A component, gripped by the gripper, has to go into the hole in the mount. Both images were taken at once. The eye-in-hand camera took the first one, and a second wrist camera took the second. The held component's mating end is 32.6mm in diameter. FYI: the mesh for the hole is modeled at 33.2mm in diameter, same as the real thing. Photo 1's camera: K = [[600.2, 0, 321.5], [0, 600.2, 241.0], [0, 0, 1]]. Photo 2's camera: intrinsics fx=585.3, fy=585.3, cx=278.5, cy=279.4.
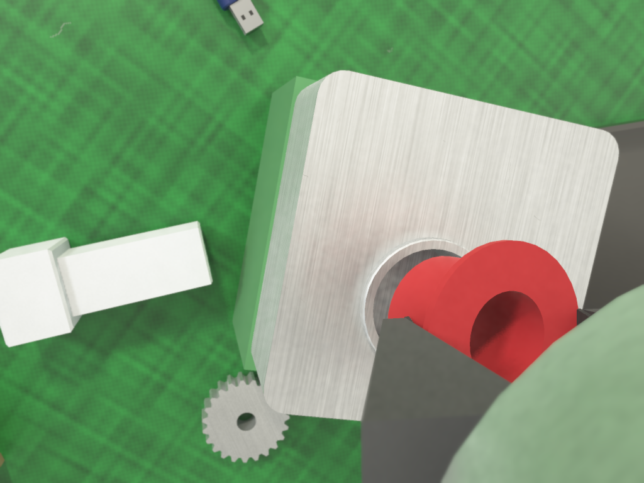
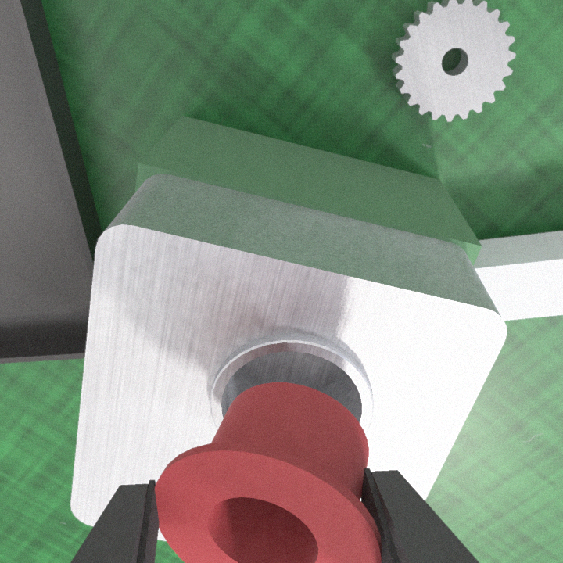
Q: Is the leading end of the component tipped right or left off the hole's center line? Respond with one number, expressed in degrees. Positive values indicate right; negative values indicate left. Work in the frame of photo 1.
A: -12.9

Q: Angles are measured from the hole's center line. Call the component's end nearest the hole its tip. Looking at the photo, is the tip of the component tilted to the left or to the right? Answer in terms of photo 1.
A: To the left.
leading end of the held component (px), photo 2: x=295, y=440
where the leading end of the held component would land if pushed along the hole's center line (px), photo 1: x=426, y=308
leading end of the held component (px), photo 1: x=441, y=318

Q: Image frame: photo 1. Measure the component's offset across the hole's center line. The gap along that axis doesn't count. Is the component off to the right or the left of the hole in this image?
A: The left
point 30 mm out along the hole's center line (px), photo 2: x=286, y=513
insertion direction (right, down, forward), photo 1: [-0.21, -0.15, 0.97]
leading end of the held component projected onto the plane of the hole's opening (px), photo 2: x=296, y=410
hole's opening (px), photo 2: x=291, y=409

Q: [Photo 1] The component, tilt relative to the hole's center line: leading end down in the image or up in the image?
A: down

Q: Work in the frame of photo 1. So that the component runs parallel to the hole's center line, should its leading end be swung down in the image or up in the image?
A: up
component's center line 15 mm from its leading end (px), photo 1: x=478, y=329
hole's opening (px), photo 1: x=430, y=307
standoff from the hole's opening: 10 mm
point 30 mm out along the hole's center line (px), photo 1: x=480, y=341
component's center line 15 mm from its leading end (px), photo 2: x=276, y=494

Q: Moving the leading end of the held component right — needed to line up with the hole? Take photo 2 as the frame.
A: no

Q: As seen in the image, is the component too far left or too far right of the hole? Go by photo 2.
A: Too far right
